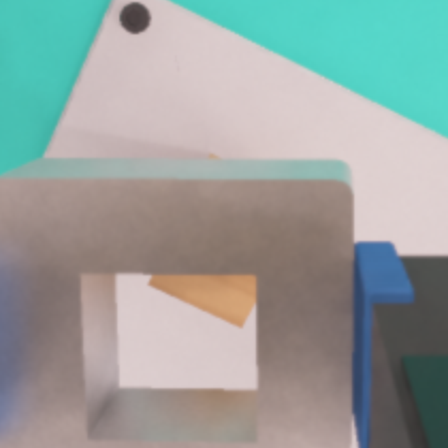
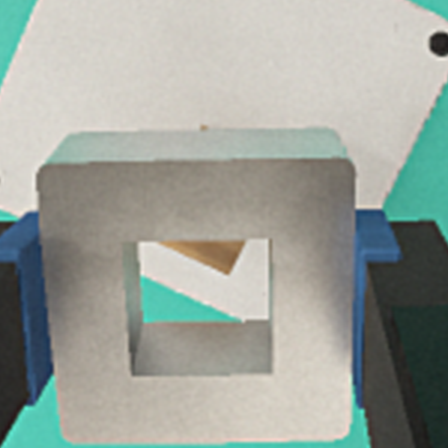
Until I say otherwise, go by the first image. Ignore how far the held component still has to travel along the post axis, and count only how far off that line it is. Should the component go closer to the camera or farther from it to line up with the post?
Closer

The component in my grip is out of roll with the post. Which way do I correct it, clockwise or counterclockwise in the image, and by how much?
Clockwise, by 26°.

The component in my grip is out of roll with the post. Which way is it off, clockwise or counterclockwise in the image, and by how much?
Counterclockwise, by 26°.

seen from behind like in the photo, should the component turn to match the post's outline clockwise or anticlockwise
clockwise

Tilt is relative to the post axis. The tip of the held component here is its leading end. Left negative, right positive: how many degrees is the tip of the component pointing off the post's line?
3°

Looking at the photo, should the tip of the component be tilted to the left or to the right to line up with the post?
To the left.

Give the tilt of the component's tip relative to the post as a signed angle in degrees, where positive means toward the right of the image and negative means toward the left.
+3°

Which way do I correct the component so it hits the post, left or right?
right

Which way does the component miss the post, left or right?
left

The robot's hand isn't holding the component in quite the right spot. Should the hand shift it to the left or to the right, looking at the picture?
It should shift it to the right.
